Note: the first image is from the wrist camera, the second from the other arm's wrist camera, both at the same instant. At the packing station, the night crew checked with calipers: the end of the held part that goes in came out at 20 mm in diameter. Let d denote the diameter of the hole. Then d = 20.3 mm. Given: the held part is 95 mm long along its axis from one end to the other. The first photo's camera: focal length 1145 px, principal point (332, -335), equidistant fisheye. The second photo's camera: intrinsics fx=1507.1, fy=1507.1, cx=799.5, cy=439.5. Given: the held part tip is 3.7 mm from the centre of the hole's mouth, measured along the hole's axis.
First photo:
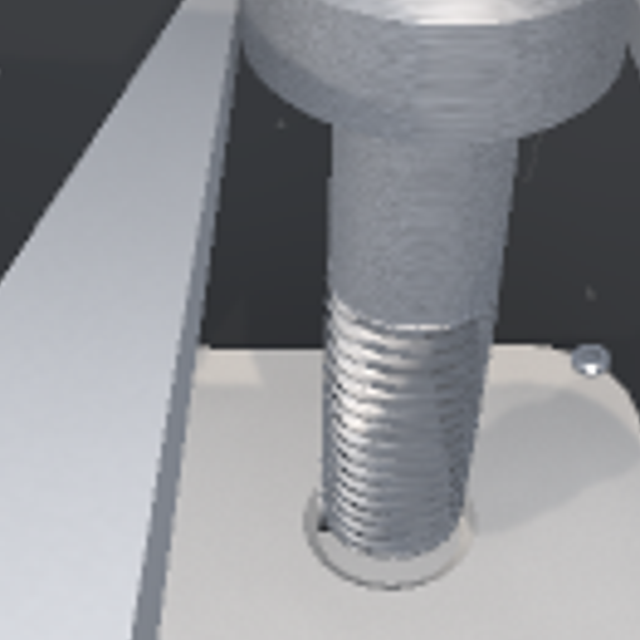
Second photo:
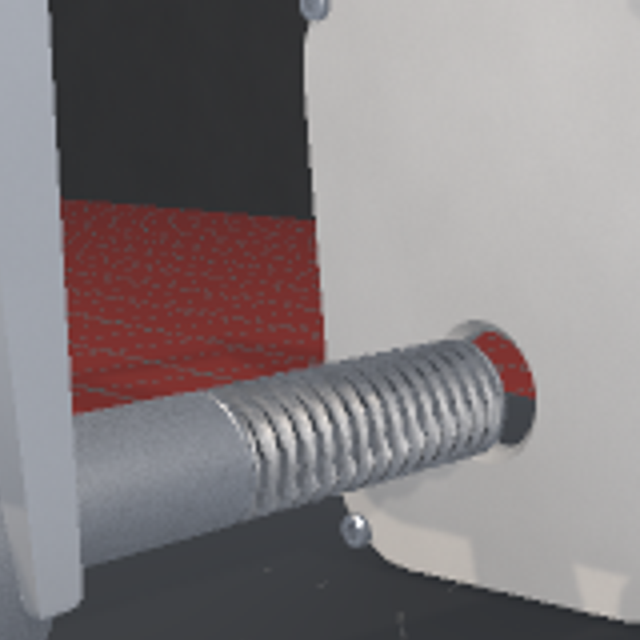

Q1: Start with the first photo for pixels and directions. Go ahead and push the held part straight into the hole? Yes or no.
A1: Yes. It's lined up and straight, so guide it straight in.
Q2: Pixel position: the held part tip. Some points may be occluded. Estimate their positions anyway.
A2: (391, 506)
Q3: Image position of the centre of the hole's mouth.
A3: (390, 520)
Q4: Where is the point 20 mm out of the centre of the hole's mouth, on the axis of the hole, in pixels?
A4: (397, 441)
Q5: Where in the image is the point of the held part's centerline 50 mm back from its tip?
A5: (415, 260)
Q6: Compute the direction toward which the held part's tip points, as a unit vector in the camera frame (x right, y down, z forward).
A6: [-0.02, 0.97, 0.24]
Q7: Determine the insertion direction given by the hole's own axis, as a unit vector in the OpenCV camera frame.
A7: [-0.01, 0.97, 0.25]
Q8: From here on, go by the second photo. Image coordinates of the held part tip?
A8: (466, 396)
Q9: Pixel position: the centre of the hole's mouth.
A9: (483, 392)
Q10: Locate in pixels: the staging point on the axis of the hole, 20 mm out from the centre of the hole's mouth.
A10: (389, 414)
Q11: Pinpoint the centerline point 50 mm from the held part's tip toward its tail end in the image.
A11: (197, 462)
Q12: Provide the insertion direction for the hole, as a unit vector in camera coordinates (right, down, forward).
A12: [0.56, -0.19, 0.81]
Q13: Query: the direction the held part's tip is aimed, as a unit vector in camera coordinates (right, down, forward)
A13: [0.57, -0.20, 0.80]
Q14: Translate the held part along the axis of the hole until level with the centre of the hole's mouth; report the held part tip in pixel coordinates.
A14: (483, 392)
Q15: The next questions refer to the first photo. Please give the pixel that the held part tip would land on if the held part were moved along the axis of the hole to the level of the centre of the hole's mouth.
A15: (390, 520)
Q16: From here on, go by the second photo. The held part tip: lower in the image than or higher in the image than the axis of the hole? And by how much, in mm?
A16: 0.0 mm
